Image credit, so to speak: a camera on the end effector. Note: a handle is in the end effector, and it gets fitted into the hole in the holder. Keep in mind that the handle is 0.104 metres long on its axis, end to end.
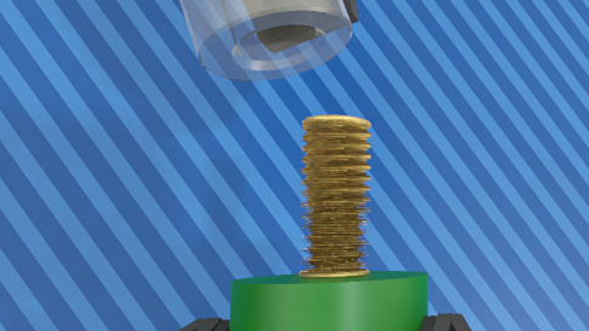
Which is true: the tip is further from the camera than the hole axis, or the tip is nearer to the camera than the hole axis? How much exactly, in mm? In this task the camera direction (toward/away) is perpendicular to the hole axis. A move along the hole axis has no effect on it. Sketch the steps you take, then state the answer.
Tip at x=337, y=121, hole at x=280, y=48
Gap along the axis ≈ 12.8 mm
Pushed straight in, it lands at x=309, y=44
Its miss has a component of 2.7 px further from the camera
Scale that way ≈ 3.09 px/mm
Offset = 2.7 / 3.09 = 0.9 mm
=> further, 0.9 mm

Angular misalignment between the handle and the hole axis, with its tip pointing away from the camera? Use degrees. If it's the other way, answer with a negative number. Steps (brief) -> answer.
If it were straight, the handle would be seen about 72° from end-on
It's seen about 79° from end-on
Its back end leans 79 - 72 = 7° further from the camera, so its tip points nearer to the camera
=> -7

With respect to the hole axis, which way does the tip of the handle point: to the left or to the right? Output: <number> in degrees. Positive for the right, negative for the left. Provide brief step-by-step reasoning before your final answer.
Tip at x=337, y=121
20 mm back along its center line: x=335, y=258
If it were straight, that would be at x=383, y=248
The difference has a component of 48.9 px to the left
At about 7.34 px/mm, that's 48.9 / 7.34 = 6.7 mm
Its back end leans asin(6.7 / 20) = 20° that way, so its tip points to the right
=> 20
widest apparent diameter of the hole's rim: 82 px
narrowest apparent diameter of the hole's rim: 35 px
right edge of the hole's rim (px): x=319, y=38
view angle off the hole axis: 64°
